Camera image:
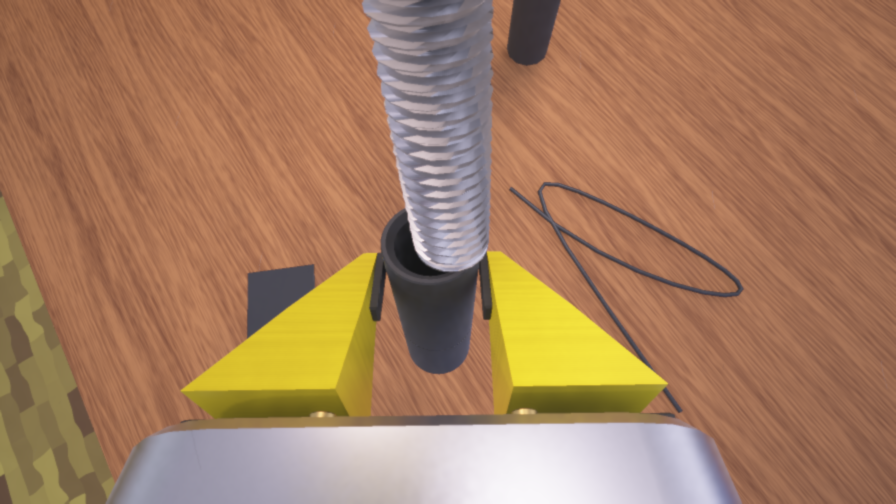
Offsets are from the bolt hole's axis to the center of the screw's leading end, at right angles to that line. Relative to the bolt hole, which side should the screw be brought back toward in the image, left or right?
Left
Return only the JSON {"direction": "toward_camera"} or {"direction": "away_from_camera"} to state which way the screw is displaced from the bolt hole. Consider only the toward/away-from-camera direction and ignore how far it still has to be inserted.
{"direction": "toward_camera"}
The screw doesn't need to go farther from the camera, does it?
Yes, it does.
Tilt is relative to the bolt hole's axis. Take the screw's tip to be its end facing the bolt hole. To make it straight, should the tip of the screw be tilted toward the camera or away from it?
The tip should be tilted 5° away from the camera.
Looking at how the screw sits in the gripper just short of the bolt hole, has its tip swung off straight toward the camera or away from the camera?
Its tip has swung 5° toward the camera.
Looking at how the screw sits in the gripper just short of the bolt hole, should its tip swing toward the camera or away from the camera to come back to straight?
Its tip should swing 5° away from the camera.
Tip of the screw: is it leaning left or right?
Right.
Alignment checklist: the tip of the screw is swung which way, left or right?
right
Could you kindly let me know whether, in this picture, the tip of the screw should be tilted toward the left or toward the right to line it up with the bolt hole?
The tip should be tilted toward the left.
